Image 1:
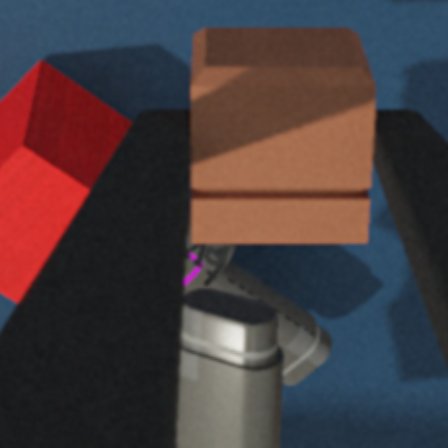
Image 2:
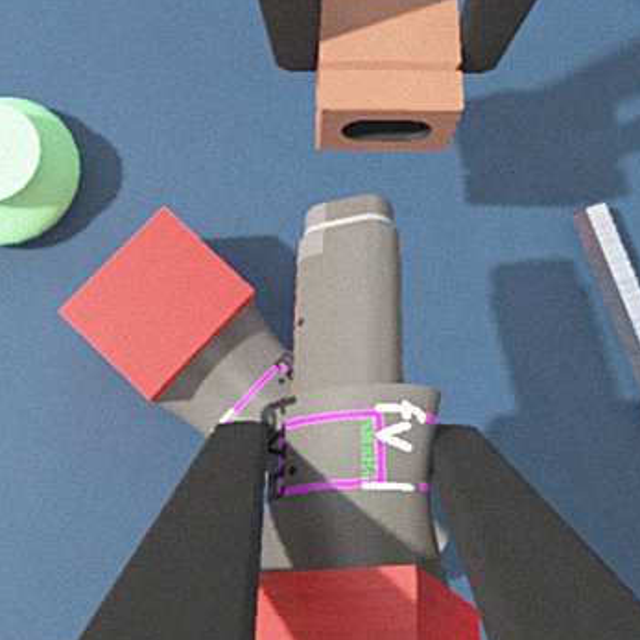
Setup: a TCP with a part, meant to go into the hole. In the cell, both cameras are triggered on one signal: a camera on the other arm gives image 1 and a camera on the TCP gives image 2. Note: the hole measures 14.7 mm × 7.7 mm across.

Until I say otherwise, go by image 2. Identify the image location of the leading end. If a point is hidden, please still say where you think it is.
[349, 210]
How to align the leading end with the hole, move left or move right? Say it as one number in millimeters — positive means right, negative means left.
6.2
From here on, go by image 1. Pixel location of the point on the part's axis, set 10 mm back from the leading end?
[226, 374]
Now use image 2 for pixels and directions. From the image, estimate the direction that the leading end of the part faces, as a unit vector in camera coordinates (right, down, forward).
[0.05, -0.85, 0.52]
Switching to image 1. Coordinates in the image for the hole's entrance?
[276, 210]
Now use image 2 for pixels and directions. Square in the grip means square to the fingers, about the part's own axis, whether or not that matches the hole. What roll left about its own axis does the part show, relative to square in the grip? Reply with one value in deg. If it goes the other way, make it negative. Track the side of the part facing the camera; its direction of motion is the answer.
26
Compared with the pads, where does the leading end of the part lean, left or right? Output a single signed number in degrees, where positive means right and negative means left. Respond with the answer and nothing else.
2
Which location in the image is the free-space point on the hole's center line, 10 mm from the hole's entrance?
[388, 187]
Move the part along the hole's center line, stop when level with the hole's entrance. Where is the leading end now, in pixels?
[348, 127]
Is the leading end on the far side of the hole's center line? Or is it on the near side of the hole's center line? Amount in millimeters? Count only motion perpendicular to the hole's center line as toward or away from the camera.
1.7 mm to the near side
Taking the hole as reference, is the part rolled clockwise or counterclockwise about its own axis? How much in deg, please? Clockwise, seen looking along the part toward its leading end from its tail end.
26° counterclockwise
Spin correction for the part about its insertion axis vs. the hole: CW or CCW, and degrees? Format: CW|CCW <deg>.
CW 26
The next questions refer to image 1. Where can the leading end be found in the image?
[228, 305]
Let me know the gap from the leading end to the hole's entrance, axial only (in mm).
14.4
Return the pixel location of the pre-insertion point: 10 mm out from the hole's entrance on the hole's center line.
[274, 273]
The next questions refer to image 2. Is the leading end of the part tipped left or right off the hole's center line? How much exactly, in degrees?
1° right
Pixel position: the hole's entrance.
[386, 131]
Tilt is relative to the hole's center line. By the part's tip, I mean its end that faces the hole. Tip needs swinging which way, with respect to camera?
Toward the camera.
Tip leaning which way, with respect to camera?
Away from the camera.
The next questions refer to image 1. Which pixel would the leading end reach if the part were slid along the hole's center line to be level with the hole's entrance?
[229, 215]
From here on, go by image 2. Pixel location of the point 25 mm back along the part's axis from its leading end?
[347, 358]
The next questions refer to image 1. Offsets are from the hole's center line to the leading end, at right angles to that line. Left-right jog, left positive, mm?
-6.2 mm
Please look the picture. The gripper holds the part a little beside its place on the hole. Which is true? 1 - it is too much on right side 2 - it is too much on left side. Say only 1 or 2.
2
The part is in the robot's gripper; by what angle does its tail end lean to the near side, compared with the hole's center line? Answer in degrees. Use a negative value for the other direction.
12
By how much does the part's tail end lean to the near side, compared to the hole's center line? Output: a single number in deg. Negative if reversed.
12
